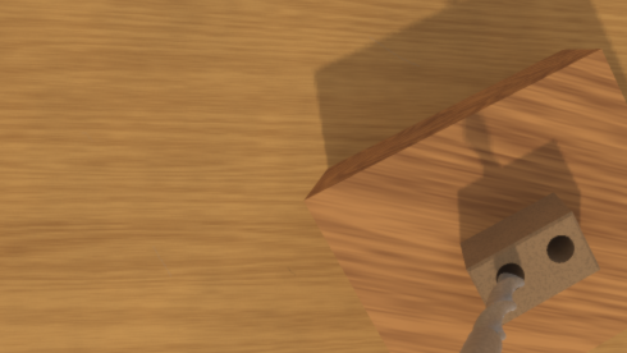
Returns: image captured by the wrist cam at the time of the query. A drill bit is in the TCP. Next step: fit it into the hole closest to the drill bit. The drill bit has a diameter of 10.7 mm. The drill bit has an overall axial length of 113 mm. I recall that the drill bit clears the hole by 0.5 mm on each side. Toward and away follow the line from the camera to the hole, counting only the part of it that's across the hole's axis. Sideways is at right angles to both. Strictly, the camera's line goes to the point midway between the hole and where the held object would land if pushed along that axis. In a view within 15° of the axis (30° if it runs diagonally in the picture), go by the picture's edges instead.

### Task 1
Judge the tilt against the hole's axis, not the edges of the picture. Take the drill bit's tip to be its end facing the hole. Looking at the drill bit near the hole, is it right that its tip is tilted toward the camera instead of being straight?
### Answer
No
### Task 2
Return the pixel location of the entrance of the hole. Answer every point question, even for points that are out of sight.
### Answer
(510, 277)
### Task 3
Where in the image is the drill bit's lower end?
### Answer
(511, 280)
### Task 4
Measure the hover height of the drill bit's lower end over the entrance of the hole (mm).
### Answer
3.4 mm
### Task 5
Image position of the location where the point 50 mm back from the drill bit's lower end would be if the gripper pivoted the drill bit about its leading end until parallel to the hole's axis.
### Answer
(536, 339)
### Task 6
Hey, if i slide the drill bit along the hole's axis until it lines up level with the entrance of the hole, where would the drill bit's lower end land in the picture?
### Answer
(510, 277)
